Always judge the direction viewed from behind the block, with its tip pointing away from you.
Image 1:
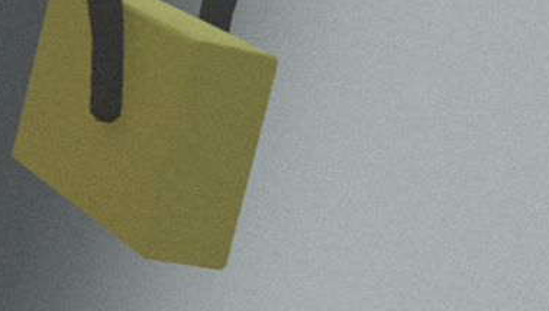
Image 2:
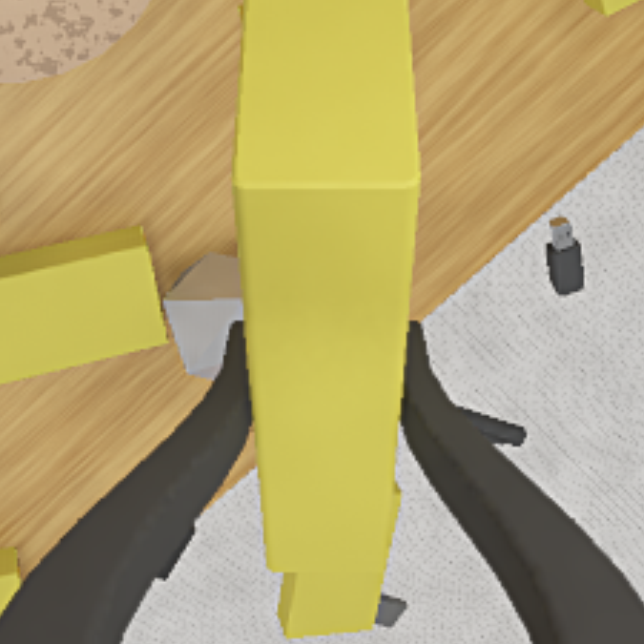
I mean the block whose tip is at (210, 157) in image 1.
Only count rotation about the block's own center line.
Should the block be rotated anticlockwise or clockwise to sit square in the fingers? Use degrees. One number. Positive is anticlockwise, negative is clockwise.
0
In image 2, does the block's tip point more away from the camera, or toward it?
away
